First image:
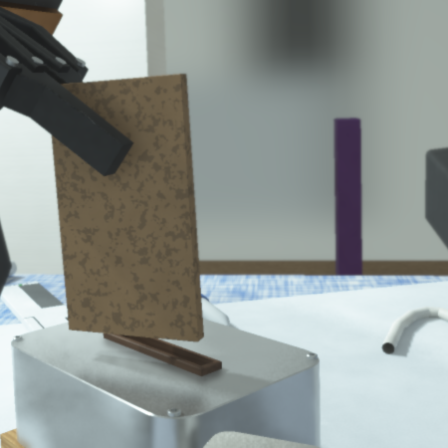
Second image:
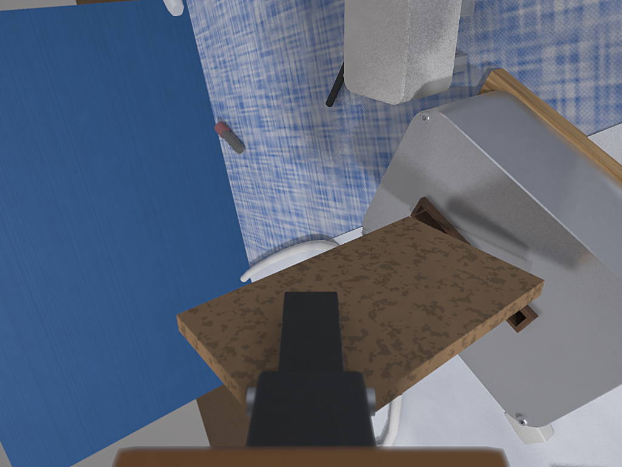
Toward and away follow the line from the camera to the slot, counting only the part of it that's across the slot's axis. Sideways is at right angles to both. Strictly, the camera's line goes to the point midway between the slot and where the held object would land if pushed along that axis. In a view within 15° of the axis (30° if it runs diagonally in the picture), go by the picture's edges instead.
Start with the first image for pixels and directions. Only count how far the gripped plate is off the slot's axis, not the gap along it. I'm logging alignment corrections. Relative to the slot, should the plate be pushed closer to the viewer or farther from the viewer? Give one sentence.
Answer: It should be pushed farther from the viewer.

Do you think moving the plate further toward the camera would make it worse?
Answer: Yes

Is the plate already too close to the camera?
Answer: Yes

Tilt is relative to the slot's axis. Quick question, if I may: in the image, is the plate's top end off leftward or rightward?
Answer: It is off 1.9° leftward.

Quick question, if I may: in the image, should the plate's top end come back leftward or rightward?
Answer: It should come back 1.9° rightward.

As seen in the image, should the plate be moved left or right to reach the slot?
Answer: Right

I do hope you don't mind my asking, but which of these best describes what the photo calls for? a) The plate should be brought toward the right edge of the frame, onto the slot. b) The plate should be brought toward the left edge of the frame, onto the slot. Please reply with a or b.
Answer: a

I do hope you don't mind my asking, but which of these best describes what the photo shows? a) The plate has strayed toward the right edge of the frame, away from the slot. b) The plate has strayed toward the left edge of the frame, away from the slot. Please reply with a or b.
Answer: b

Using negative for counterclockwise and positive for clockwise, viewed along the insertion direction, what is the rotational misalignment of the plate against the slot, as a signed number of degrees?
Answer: -25.0°

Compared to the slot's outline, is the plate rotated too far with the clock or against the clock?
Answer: against
